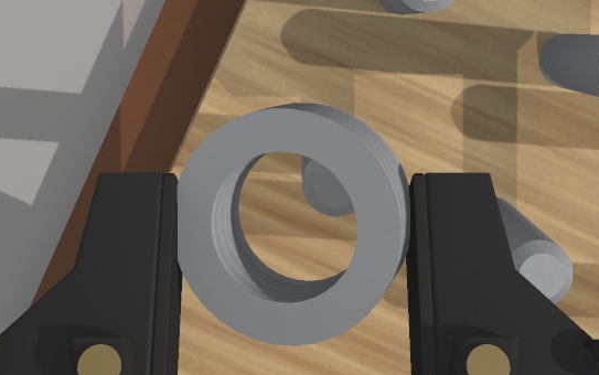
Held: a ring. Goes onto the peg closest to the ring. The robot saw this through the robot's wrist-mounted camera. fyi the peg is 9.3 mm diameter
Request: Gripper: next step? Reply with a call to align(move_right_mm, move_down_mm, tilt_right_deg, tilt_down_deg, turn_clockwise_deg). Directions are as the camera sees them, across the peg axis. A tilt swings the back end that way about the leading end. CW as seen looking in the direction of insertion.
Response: align(4.3, -1.7, 14, 1, 0)
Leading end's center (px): (305, 211)
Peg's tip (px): (336, 184)
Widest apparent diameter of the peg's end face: 47 px
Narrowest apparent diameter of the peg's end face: 46 px
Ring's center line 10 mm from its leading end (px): (284, 226)
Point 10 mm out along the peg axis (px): (339, 197)
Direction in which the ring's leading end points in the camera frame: [0.25, -0.02, 0.97]
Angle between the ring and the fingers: 65 degrees
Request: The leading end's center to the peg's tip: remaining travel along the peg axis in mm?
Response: Unclear from nearly end-on: about 6 to 21 mm. A side view would help.
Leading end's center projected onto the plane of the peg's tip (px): (304, 197)
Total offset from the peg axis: 4.6 mm
